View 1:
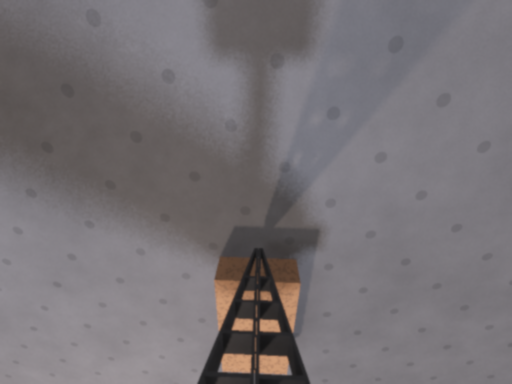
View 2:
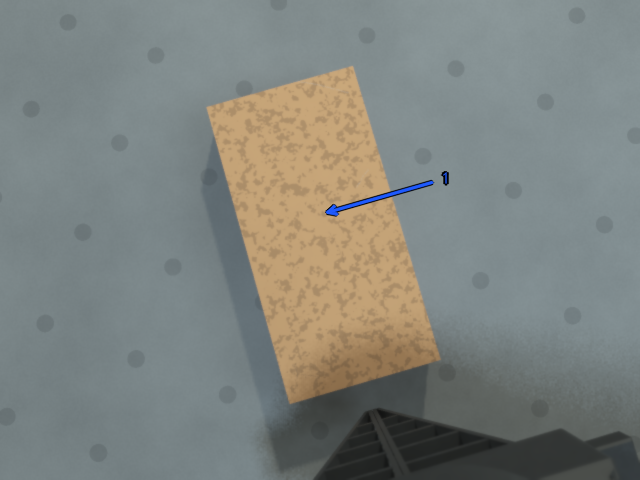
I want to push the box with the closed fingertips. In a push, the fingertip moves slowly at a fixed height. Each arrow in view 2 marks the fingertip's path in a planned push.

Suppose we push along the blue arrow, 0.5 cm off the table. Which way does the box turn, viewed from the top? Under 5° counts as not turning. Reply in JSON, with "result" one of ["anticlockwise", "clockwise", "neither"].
{"result": "anticlockwise"}
